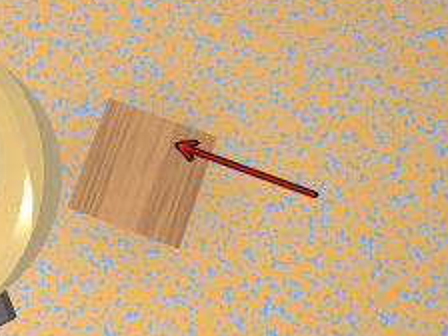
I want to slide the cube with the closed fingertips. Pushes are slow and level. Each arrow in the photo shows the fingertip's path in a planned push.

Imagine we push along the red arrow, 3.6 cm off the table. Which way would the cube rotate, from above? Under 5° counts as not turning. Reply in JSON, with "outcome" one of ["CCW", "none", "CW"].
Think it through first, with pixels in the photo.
The push goes from (315, 194) to (178, 145).
In the photo, it goes mostly left.
The center of mass is at (143, 174).
The push's line passes above the center of mass.
Pushing left, above the center of mass, turns it counterclockwise.
Answer: {"outcome": "CCW"}
